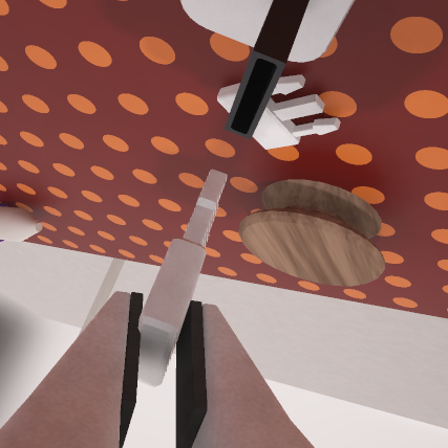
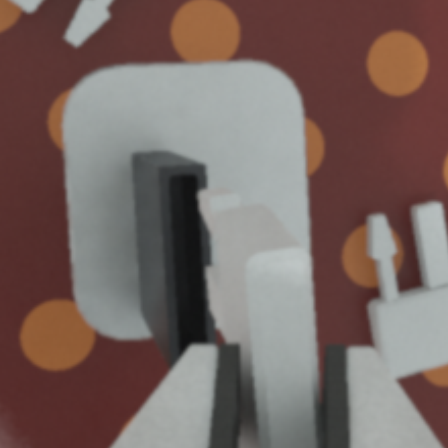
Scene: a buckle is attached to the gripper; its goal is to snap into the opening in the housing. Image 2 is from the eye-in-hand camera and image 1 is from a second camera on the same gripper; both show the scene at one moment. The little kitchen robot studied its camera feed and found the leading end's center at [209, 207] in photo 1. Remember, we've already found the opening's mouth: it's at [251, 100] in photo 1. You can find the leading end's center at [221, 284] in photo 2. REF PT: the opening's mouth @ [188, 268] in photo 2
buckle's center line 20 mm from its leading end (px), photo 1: [181, 279]
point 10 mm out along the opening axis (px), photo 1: [239, 130]
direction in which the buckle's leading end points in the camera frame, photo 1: [0.30, -0.75, 0.59]
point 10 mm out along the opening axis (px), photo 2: [198, 278]
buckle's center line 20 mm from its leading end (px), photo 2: [252, 340]
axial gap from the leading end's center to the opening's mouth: 31.0 mm
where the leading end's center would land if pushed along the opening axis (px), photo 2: [188, 252]
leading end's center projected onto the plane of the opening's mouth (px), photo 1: [248, 105]
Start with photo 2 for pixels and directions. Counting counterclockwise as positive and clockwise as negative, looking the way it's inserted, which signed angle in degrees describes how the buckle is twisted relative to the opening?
4°
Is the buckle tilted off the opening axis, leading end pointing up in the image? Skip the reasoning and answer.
yes
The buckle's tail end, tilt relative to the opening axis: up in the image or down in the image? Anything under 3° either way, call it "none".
down
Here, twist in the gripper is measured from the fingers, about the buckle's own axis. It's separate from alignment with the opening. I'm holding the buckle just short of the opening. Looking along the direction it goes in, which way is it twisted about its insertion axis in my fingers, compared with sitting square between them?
Counterclockwise
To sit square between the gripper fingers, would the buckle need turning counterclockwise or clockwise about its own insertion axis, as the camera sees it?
Clockwise
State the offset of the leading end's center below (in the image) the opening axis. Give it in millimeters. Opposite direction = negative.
-2.9
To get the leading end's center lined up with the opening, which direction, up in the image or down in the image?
down
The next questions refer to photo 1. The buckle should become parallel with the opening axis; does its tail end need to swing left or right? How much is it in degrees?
0°
